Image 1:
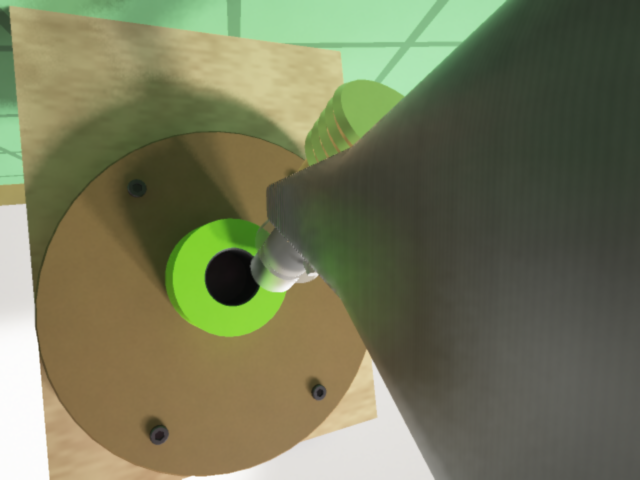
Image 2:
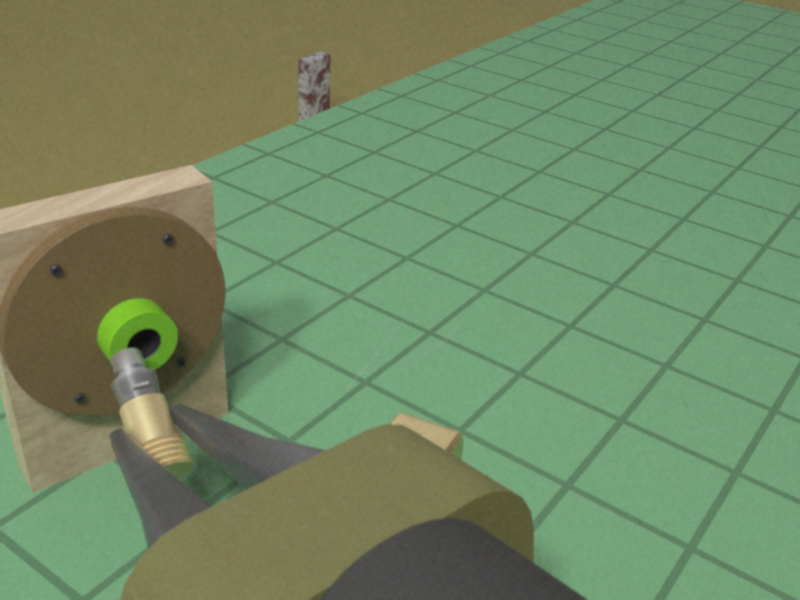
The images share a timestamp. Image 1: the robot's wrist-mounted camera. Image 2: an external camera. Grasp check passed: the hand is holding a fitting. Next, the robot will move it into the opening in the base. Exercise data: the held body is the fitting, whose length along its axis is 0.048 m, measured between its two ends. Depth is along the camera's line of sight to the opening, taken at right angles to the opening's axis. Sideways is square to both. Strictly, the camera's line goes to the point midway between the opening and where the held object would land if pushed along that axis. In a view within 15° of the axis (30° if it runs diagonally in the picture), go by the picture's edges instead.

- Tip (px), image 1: (272, 271)
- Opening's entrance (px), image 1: (233, 276)
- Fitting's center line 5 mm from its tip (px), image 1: (281, 261)
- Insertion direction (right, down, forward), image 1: [-0.46, 0.07, 0.89]
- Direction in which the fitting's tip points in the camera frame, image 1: [-0.46, 0.52, 0.71]
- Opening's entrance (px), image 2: (144, 344)
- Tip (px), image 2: (125, 355)
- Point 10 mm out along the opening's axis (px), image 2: (155, 357)
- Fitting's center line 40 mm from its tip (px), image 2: (159, 454)
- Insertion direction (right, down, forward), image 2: [-0.60, -0.46, 0.65]
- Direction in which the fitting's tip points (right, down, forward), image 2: [-0.41, -0.83, 0.39]
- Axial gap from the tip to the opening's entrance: 2.6 mm
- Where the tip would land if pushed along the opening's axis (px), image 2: (122, 352)
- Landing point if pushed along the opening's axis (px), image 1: (268, 271)

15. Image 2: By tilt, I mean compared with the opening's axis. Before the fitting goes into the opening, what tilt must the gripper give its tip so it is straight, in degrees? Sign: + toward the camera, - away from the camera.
-23°

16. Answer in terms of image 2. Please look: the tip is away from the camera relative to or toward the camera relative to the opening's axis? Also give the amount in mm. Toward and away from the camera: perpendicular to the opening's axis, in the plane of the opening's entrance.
Toward, 3.2 mm

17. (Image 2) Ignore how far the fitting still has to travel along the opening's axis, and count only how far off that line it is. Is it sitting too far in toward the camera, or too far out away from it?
Too far in toward the camera

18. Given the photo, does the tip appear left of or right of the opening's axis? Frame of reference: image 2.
Left

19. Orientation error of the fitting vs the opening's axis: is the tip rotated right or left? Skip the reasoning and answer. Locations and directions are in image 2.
Right

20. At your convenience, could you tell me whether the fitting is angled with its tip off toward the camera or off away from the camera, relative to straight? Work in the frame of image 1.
Toward
